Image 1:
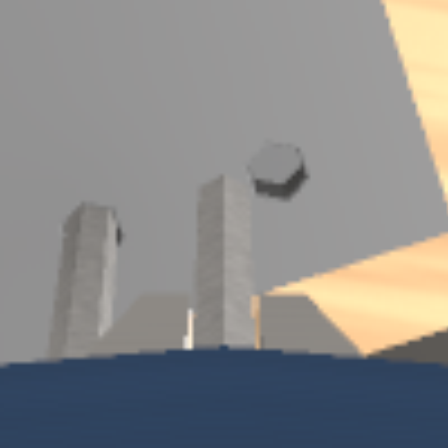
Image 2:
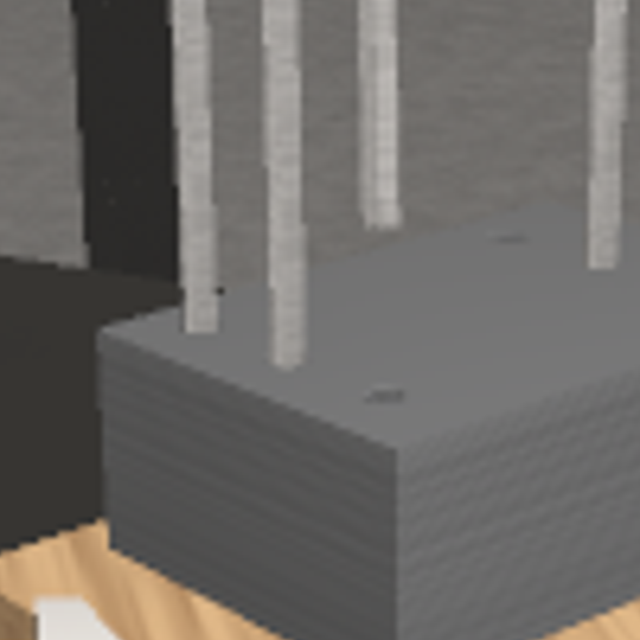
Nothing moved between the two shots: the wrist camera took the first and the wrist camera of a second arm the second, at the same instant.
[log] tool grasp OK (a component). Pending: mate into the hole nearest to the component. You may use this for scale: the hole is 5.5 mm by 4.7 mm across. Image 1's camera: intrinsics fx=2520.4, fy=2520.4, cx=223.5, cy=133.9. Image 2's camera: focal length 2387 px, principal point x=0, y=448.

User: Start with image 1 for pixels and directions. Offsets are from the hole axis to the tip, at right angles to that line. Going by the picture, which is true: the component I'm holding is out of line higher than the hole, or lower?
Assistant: higher
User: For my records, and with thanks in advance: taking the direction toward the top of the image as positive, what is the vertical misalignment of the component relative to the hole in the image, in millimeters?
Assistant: +2.4 mm
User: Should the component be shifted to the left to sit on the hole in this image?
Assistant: No
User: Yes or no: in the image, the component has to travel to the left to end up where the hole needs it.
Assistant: No
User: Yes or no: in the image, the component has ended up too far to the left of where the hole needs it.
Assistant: Yes
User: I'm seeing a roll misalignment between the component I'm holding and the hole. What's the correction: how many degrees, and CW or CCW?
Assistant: 18° CCW
